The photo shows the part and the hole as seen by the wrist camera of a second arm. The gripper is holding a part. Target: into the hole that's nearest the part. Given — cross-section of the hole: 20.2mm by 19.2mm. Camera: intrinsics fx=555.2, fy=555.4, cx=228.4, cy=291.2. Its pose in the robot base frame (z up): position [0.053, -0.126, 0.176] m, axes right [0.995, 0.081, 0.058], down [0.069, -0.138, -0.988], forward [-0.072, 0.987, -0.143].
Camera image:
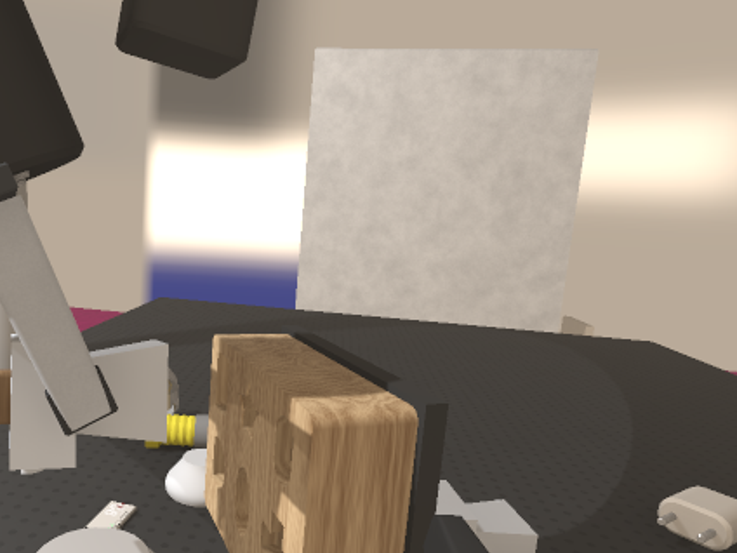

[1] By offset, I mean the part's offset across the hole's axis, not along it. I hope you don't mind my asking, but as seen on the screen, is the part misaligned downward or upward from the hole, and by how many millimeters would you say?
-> Upward, 10.1 mm
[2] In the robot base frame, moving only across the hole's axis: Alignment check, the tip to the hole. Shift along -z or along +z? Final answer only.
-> -z
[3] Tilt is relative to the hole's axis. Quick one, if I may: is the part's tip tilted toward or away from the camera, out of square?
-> Away
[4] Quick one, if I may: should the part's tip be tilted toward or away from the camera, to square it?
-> Toward
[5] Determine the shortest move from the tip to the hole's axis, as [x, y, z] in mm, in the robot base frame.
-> [2.4, -6.0, -8.3]
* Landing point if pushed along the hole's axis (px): (243, 385)
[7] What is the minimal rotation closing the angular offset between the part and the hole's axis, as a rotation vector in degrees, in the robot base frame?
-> [0, -1, -4]
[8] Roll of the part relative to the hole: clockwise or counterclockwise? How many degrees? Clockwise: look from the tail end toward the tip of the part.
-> Counterclockwise, 9 deg
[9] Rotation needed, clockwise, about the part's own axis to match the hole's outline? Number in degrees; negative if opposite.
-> 9
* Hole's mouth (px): (247, 412)
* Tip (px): (176, 387)
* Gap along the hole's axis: 26.3 mm
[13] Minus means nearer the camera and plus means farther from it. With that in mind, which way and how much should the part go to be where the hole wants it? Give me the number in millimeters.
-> -3.2 mm
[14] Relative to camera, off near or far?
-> Far
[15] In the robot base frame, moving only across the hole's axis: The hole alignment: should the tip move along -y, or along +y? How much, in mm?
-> -y, 6.0 mm
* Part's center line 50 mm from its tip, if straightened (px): (33, 393)
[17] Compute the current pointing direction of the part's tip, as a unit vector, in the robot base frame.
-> [0.90, 0.44, -0.01]
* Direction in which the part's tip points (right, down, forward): [0.93, 0.01, 0.37]
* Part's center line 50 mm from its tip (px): (33, 395)
